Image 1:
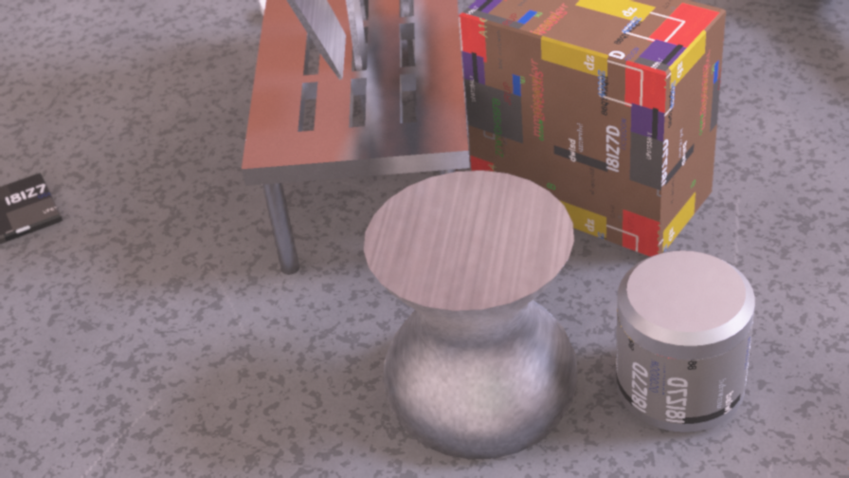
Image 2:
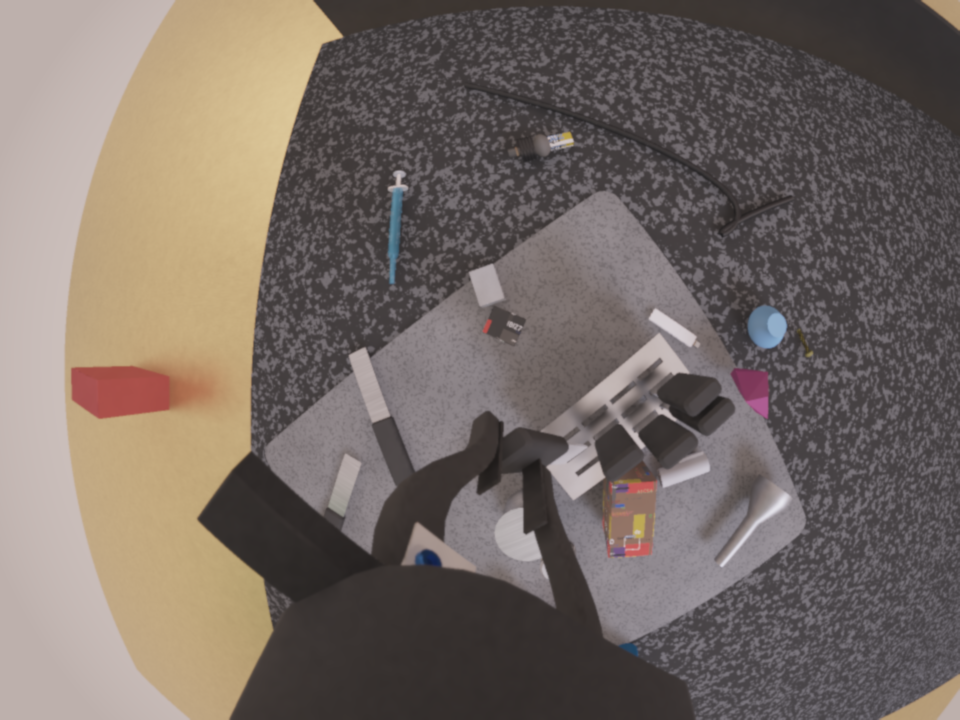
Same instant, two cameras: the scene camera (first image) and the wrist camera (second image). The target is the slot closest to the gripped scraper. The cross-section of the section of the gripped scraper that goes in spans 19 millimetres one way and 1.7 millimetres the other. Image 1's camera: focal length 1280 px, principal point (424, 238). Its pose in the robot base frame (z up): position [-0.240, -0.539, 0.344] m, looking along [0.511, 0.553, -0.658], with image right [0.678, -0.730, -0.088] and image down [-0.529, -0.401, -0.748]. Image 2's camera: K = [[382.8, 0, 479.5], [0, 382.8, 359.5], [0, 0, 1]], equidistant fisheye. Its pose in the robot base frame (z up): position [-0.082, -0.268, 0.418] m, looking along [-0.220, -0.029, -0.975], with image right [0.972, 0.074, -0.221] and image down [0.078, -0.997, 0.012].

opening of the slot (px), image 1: (357, 102)
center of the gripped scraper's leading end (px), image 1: (342, 57)
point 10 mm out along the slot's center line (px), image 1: (353, 69)
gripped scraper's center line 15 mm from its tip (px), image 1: (313, 10)
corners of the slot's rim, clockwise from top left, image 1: (350, 78), (366, 77), (365, 126), (348, 127)
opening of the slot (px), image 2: (577, 451)
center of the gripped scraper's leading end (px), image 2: (576, 454)
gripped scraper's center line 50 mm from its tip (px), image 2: (556, 454)
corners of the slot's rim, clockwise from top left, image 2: (563, 458), (588, 440), (591, 444), (567, 463)
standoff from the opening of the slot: 14 mm
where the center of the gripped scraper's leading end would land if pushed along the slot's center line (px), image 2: (575, 449)
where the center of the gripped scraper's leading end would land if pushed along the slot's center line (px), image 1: (349, 102)
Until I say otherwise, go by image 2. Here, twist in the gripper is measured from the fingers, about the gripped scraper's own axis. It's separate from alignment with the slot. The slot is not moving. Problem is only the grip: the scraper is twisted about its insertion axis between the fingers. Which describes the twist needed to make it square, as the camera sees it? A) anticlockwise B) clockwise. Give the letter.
A
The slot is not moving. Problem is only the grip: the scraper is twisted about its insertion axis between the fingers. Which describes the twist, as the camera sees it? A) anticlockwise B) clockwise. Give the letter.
B
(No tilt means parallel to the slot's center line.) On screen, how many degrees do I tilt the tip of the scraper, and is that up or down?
14°, up
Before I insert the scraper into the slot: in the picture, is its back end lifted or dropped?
Lifted
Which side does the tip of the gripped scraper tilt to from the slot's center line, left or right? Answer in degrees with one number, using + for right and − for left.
+14
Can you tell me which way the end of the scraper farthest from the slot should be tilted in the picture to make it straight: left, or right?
Right
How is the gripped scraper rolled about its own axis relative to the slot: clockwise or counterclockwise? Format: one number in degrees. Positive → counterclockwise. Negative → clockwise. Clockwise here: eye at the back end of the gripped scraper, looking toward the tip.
-1
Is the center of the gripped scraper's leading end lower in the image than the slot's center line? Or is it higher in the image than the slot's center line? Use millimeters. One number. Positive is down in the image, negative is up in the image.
-2
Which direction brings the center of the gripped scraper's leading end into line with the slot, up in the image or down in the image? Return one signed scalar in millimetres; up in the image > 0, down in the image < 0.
-2
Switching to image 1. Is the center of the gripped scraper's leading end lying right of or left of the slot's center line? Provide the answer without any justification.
left
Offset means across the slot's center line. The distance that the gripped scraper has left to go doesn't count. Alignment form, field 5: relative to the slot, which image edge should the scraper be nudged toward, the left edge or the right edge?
Right edge
